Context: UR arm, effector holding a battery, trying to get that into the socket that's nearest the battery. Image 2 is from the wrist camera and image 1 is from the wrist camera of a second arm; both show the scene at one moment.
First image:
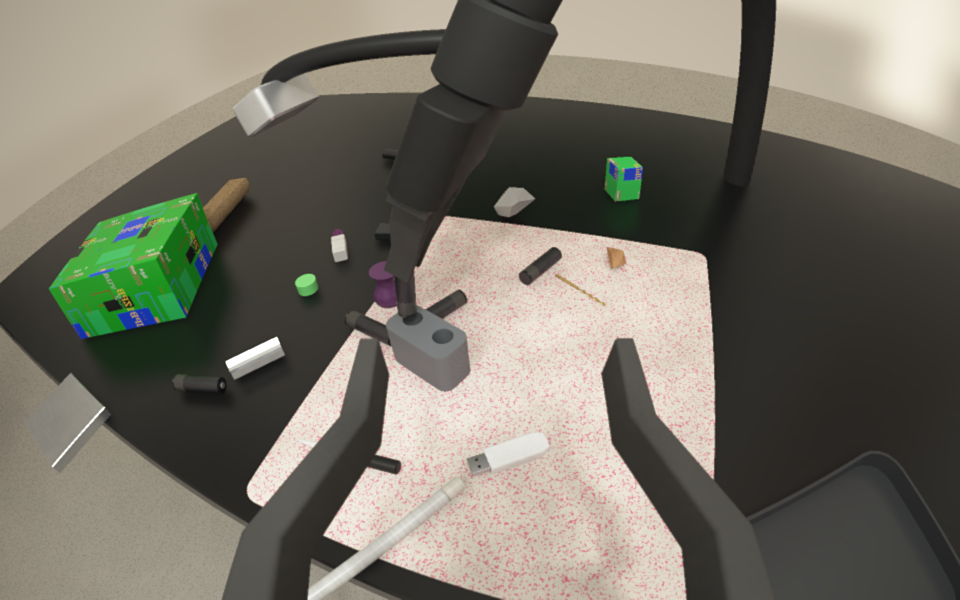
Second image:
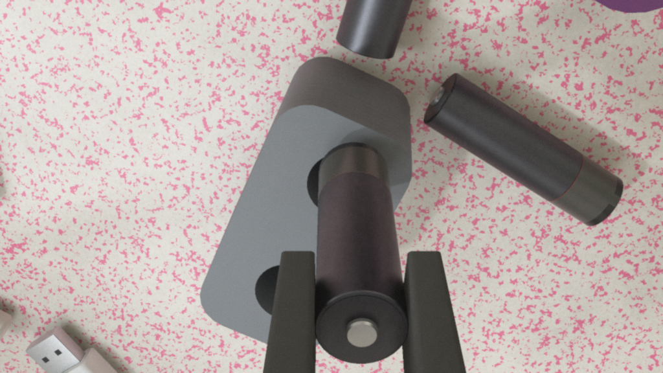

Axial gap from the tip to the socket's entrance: 3.4 mm
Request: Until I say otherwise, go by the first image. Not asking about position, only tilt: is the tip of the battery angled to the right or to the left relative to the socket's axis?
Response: Left
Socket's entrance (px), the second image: [342, 185]
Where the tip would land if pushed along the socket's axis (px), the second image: [354, 165]
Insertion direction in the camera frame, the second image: [0.08, -0.43, 0.90]
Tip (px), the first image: [407, 311]
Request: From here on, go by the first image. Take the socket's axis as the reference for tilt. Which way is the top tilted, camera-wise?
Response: Away from the camera.
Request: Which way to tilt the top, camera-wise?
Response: Toward the camera.
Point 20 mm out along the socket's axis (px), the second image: [335, 230]
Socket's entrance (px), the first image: [412, 318]
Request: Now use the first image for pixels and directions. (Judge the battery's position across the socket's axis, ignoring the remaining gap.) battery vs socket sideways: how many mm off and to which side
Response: 2.9 mm, left
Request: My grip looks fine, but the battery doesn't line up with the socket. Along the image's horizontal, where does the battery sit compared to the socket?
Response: To the left of it.
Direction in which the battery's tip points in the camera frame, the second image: [0.00, -0.49, 0.87]
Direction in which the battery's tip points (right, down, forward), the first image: [-0.03, 0.80, 0.60]
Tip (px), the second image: [353, 172]
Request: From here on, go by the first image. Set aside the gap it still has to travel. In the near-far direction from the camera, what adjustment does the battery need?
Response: Move it nearer the camera.
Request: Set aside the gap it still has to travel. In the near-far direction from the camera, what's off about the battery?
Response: It's too far from the camera.
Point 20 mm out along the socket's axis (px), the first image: [408, 297]
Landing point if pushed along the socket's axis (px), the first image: [408, 315]
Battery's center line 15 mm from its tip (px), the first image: [405, 295]
